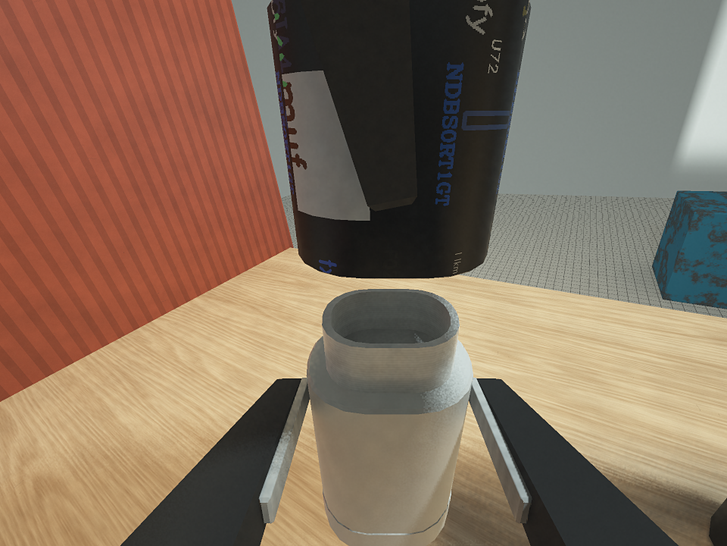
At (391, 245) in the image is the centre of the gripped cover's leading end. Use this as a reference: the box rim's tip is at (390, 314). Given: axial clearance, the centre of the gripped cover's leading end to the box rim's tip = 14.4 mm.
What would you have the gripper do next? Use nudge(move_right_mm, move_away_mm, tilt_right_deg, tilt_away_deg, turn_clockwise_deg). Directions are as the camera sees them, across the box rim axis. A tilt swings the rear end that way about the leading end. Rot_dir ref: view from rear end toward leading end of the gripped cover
nudge(0.0, 0.0, 0, 0, 0)
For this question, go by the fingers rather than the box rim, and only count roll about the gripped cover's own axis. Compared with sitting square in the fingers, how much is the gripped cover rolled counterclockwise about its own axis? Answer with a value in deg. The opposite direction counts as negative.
0
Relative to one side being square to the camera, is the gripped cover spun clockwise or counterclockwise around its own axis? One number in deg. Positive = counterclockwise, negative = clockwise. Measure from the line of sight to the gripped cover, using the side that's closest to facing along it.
+3
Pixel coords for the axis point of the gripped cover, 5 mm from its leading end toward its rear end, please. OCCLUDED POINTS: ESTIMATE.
(392, 217)
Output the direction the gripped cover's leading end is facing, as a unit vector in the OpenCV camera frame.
[0.00, 0.89, 0.46]
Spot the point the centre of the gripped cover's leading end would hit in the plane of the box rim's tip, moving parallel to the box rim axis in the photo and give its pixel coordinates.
(390, 314)
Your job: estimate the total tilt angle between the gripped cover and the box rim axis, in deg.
0°
